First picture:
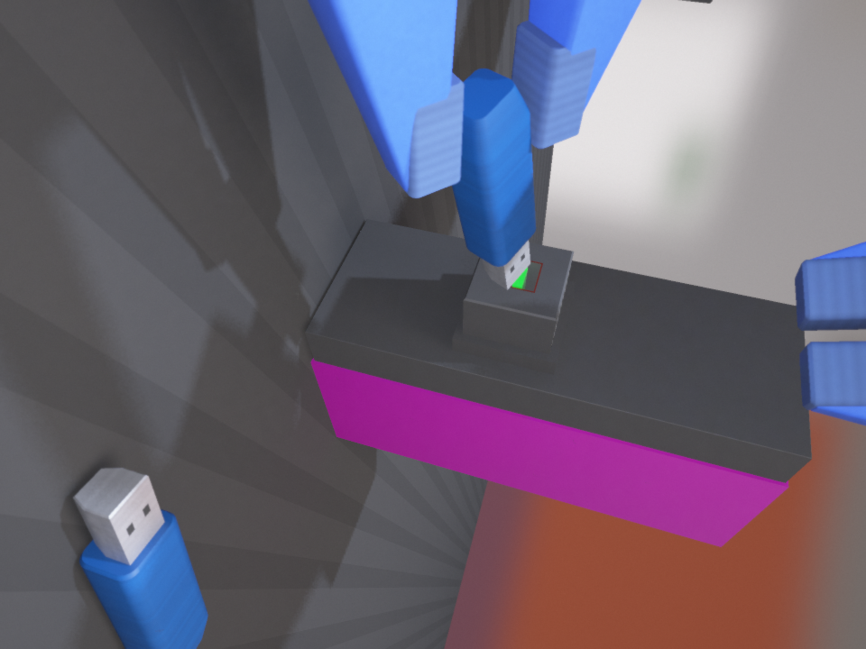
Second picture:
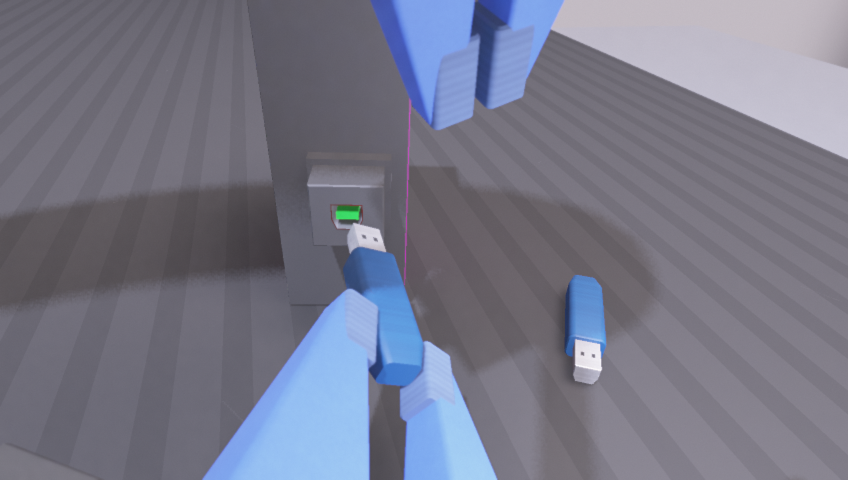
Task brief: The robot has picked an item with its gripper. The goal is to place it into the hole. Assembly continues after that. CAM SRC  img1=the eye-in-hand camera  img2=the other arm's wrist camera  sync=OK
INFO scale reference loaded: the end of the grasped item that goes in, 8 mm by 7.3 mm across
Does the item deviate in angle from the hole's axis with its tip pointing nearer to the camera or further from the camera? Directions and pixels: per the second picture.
nearer
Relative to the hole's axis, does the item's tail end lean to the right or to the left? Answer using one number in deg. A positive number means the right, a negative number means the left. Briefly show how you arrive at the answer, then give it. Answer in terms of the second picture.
Tip at (361, 235)
30 mm back along its center line: (381, 310)
If it were straight, that would be at (354, 304)
The difference has a component of 28.4 px to the right
At about 4.15 px/mm, that's 28.4 / 4.15 = 6.8 mm
Its tail end leans asin(6.8 / 30) = 13° that way, so its tip points to the left
Answer: +13
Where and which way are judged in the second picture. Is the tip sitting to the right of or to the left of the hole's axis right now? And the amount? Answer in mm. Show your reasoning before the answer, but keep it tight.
Tip at (361, 235), hole at (347, 217)
Gap along the axis ≈ 5.5 mm
Pushed straight in, it lands at (362, 225)
Its miss has a component of 16.2 px to the right
Scale that way ≈ 3.41 px/mm
Offset = 16.2 / 3.41 = 4.8 mm
Answer: 4.8 mm right
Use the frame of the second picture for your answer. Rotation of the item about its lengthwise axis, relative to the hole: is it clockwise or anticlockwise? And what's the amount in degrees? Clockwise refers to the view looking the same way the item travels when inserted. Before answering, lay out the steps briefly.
Across its tip, its midline runs from (348, 232) to (373, 238)
Matched to the hole, that would run from (347, 237) to (374, 233)
So it's rolled about 25° clockwise
Answer: 25° clockwise
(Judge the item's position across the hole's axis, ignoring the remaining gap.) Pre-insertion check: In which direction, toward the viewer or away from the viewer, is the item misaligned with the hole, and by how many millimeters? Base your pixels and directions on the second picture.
Away from the viewer, 2.1 mm
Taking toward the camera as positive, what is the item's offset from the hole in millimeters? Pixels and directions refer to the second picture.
-2.1 mm
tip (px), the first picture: (505, 269)
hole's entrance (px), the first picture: (520, 273)
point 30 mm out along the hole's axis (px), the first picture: (533, 167)
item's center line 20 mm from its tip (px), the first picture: (497, 213)
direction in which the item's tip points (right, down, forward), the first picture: [0.18, 0.44, 0.88]
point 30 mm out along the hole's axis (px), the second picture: (337, 281)
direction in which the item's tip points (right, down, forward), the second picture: [-0.26, -0.63, 0.73]
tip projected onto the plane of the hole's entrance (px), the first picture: (504, 285)
